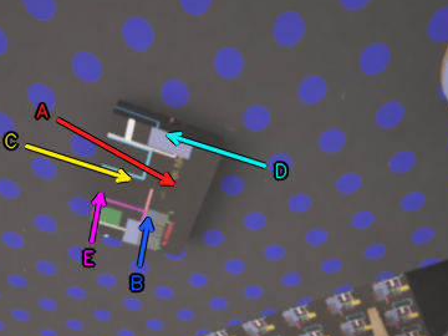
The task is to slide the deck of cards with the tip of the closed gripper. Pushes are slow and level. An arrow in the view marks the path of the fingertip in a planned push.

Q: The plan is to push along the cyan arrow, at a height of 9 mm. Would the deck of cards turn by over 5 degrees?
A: Yes.
